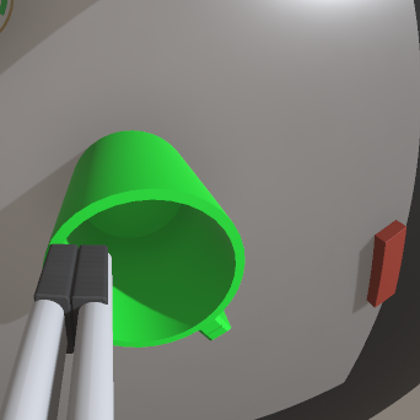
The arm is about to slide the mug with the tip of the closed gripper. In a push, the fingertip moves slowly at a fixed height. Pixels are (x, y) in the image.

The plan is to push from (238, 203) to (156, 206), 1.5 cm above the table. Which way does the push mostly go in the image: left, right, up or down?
left

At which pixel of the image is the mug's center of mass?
(143, 226)

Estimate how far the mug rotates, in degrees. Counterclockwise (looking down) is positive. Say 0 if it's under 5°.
0
